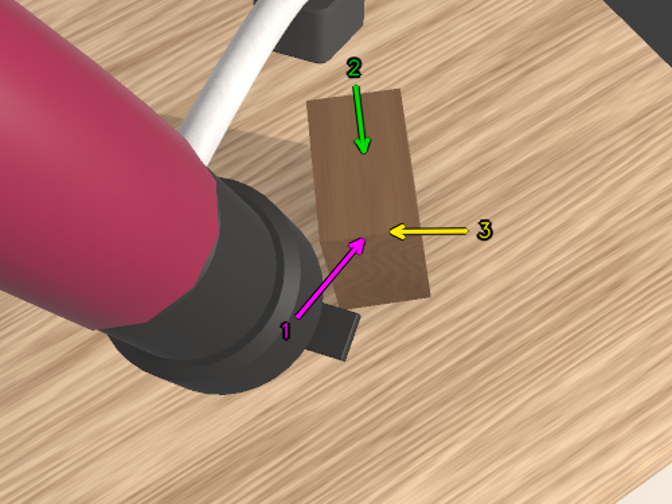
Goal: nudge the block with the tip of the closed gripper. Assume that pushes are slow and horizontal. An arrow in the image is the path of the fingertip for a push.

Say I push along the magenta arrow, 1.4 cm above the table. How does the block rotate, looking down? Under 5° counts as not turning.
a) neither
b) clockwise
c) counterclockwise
c
